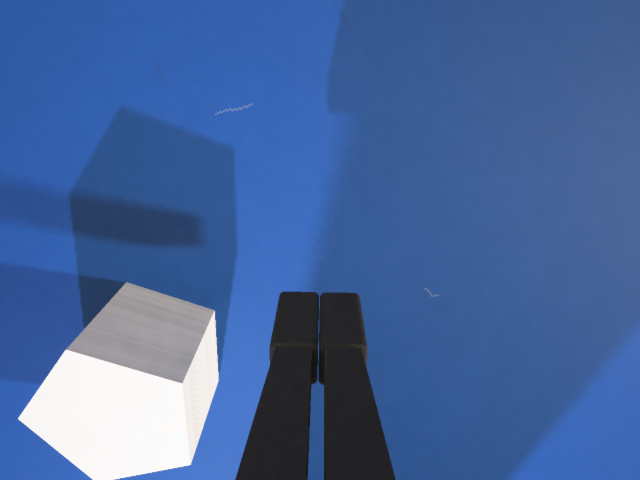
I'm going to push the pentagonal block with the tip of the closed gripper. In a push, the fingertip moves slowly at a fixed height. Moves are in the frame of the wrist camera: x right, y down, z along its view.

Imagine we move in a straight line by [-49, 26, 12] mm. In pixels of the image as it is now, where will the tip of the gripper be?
[148, 394]

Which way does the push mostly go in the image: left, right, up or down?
left

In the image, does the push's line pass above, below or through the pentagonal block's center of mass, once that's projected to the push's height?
Through it

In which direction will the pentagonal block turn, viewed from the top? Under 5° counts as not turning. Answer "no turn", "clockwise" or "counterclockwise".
no turn

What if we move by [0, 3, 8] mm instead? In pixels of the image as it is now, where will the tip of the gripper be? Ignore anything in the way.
[319, 316]

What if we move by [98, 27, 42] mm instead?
[591, 365]
